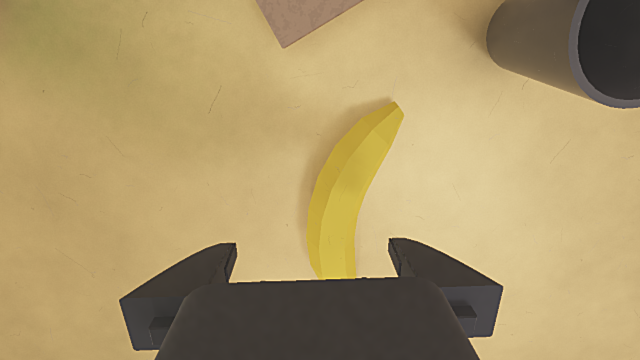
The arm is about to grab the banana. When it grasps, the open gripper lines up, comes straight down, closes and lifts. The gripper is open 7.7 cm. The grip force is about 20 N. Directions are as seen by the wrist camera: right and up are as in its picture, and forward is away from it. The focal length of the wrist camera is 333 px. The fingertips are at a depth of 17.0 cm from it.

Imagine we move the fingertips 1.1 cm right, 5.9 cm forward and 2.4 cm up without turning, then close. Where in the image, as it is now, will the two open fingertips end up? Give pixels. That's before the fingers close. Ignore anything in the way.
(275, 196) and (387, 193)

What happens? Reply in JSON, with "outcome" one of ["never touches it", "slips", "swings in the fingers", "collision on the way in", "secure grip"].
{"outcome": "secure grip"}

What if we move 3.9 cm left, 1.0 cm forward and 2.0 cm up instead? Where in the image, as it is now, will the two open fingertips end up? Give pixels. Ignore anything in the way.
(169, 207) and (312, 203)

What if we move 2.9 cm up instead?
(237, 191) and (388, 187)

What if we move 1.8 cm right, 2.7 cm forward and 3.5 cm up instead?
(278, 179) and (408, 176)
